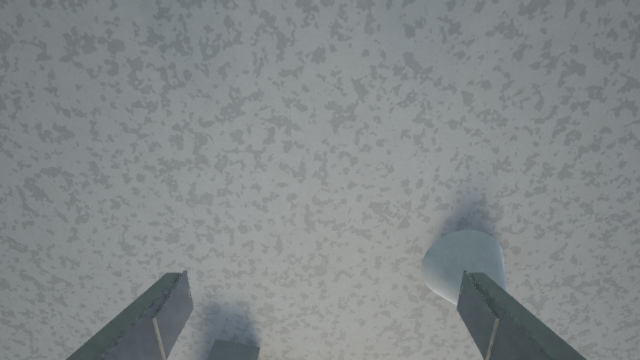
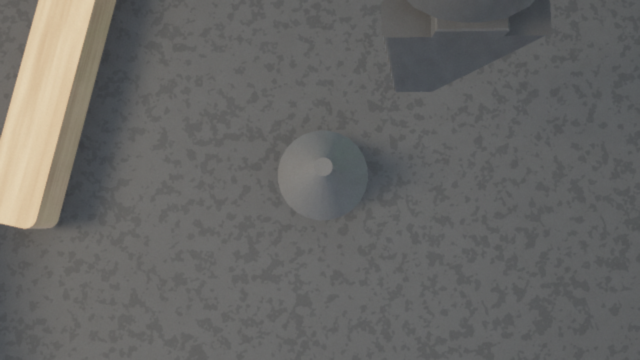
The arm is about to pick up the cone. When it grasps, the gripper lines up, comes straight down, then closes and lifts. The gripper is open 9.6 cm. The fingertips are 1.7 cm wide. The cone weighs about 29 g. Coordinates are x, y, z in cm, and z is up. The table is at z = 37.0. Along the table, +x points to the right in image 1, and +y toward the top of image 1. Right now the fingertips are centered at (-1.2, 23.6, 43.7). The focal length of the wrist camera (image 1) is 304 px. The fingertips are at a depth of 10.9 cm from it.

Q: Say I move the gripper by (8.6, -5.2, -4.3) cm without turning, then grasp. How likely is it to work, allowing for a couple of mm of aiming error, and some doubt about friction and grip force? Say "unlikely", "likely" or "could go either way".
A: could go either way
